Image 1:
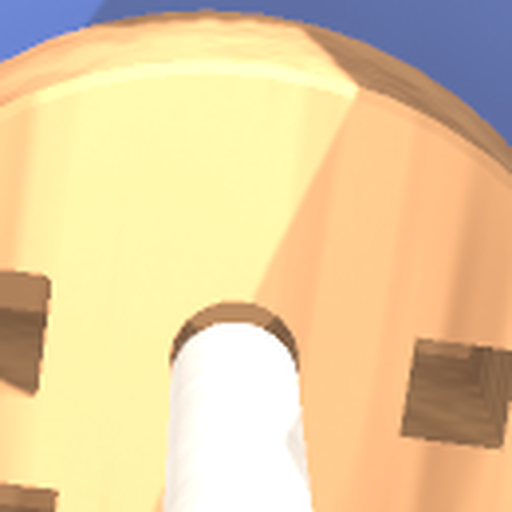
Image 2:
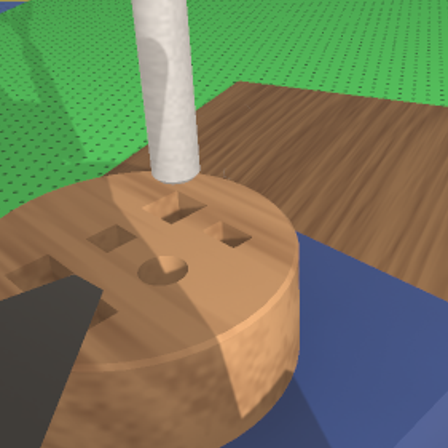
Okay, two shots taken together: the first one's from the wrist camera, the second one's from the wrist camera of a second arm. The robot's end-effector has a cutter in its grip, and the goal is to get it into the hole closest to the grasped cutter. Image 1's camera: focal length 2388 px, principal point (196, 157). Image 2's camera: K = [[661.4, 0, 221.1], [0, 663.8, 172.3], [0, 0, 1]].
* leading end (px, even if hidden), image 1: (233, 379)
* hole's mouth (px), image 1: (234, 363)
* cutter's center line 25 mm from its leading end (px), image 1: (237, 491)
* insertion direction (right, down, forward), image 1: [0.00, -0.22, 0.98]
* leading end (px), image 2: (176, 175)
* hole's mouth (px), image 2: (162, 270)
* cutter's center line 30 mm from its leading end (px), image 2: (162, 32)
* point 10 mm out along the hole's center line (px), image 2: (158, 233)
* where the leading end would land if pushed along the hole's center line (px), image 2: (186, 279)
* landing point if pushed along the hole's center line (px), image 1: (229, 289)
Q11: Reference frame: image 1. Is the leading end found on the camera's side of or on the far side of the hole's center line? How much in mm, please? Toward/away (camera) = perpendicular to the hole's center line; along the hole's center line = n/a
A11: camera's side, 7 mm
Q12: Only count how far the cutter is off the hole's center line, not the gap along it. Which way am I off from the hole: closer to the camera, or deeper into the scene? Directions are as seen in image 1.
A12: Closer to the camera.
